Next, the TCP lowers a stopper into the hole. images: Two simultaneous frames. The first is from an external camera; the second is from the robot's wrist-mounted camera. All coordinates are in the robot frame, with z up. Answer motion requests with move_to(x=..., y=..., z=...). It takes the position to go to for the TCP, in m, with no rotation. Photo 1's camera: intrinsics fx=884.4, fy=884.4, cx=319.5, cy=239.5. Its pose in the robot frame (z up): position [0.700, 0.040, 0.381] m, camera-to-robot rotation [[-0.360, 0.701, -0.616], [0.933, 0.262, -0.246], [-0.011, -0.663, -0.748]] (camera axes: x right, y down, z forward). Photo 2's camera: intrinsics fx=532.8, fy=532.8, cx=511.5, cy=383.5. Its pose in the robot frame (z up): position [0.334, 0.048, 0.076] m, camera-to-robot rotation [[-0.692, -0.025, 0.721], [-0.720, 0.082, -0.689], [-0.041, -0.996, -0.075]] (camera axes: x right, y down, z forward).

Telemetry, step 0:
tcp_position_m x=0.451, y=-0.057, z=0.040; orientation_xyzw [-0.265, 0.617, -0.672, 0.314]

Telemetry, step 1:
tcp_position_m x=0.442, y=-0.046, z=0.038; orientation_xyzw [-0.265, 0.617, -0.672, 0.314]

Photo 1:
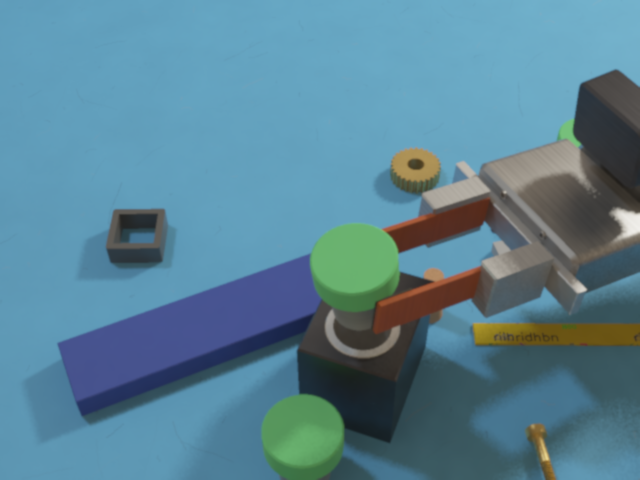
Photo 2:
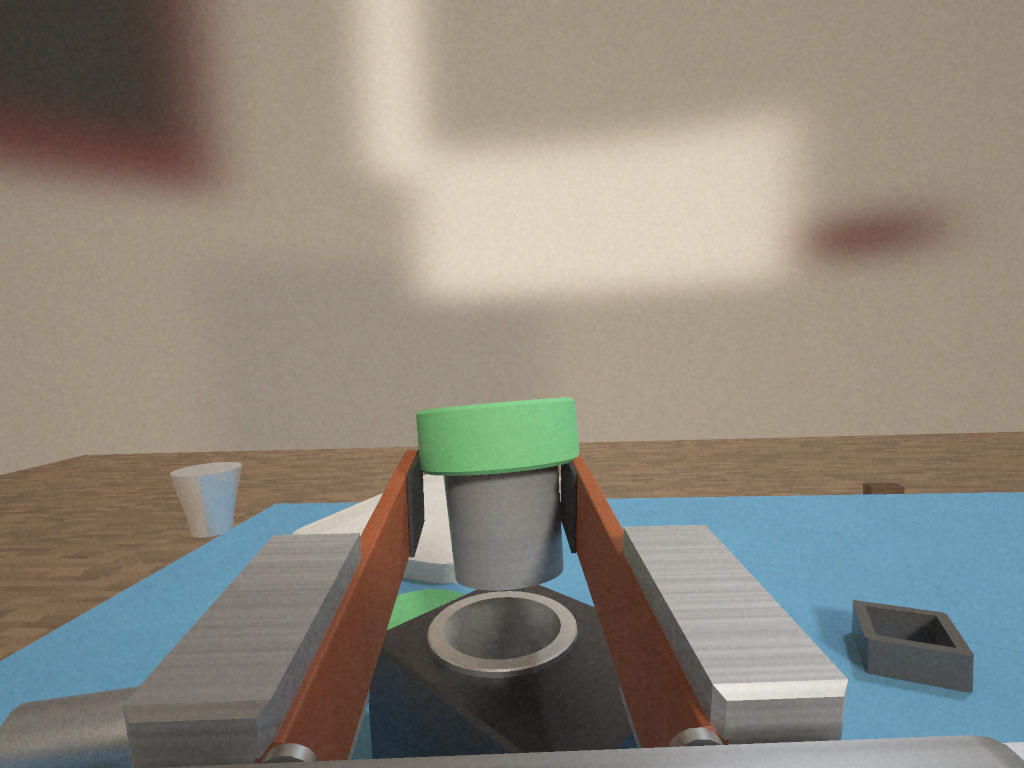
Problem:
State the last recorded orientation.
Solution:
[-0.265, 0.617, -0.672, 0.314]
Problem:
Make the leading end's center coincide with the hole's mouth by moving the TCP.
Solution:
move_to(x=0.443, y=-0.044, z=0.024)
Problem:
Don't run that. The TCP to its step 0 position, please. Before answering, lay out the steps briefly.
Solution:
Now at x=0.442, y=-0.046, z=0.038
Move by x=0.009, y=-0.011, z=0.002
x: 0.442 + 0.009 = 0.451
y: -0.046 - 0.011 = -0.057
z: 0.038 + 0.002 = 0.040
=> move_to(x=0.451, y=-0.057, z=0.040)
